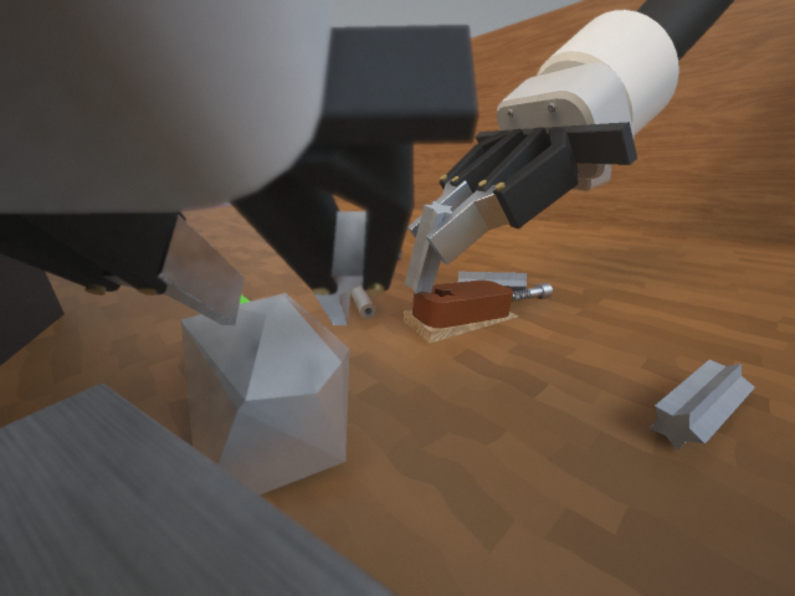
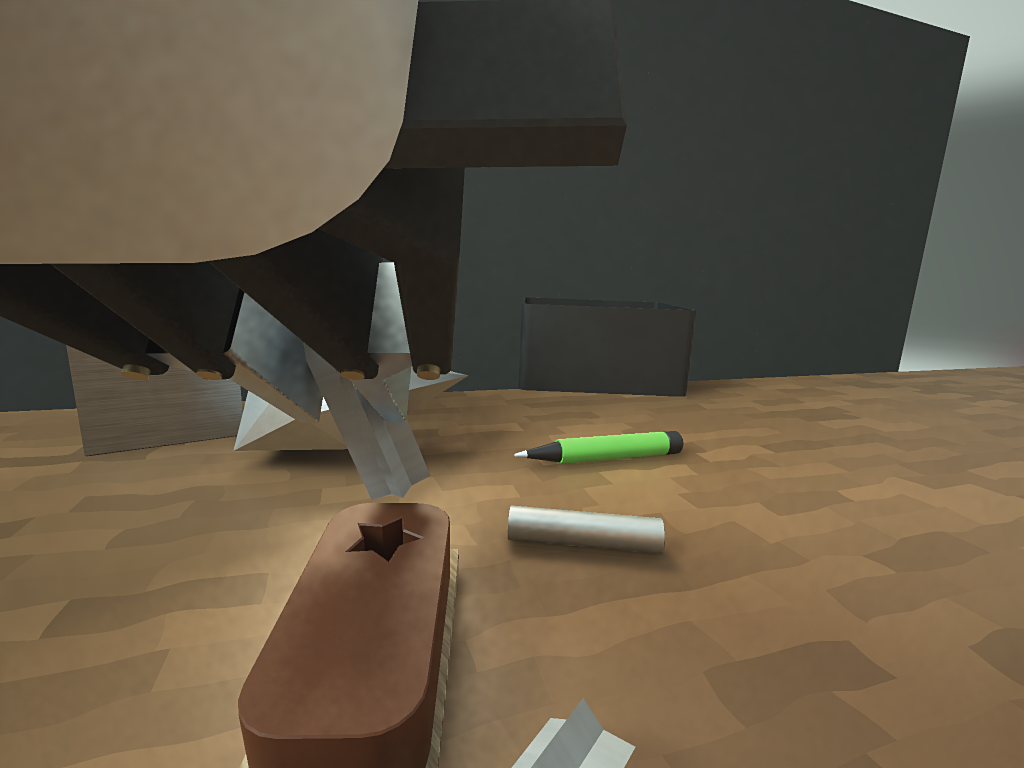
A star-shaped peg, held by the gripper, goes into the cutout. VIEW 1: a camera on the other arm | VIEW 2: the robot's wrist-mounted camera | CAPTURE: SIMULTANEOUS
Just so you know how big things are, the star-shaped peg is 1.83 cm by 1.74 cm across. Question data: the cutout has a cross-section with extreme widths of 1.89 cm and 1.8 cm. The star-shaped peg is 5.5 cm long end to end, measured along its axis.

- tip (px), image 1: (418, 286)
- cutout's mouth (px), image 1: (442, 292)
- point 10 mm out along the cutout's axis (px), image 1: (443, 278)
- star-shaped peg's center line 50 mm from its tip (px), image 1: (438, 216)
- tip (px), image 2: (400, 483)
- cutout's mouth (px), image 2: (384, 537)
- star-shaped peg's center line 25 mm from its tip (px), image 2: (368, 410)
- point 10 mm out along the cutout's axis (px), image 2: (382, 505)
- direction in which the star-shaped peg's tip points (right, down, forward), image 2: [0.29, 0.90, 0.33]
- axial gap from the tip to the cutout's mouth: 5.7 mm
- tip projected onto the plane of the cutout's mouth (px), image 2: (401, 499)
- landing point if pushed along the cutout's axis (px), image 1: (417, 294)
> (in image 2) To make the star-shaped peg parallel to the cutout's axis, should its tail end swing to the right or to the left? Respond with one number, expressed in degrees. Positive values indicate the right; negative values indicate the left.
19
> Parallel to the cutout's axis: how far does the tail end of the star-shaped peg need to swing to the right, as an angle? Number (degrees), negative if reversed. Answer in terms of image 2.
19
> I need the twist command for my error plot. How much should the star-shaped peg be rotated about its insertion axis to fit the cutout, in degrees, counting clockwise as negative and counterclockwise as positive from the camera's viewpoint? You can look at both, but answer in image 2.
4°
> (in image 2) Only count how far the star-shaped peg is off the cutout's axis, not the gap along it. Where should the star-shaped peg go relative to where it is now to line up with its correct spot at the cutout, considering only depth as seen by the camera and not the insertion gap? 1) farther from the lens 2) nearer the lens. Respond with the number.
2
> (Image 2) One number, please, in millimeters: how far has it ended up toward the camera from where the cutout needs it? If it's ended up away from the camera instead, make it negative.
-17.6 mm
